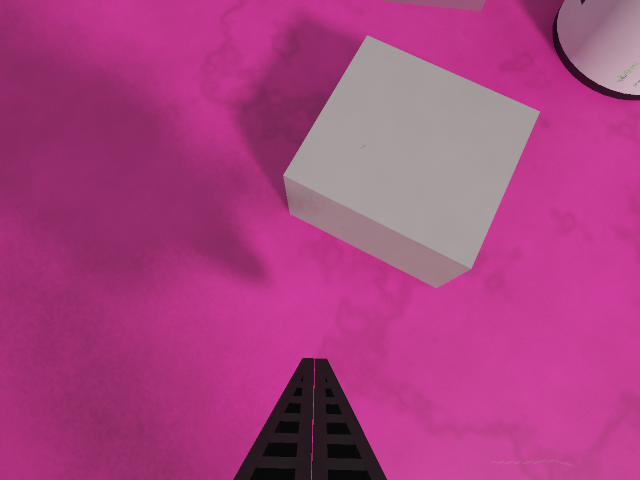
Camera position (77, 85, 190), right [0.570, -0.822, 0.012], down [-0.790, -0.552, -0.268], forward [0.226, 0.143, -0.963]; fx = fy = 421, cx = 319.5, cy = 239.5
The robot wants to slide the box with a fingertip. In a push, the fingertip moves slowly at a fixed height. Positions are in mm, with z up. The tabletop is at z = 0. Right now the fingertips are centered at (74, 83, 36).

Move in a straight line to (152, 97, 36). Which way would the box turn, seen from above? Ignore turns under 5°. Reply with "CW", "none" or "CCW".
none

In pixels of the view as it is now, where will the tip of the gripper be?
(397, 178)

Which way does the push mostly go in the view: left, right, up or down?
up

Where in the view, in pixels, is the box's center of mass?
(403, 167)
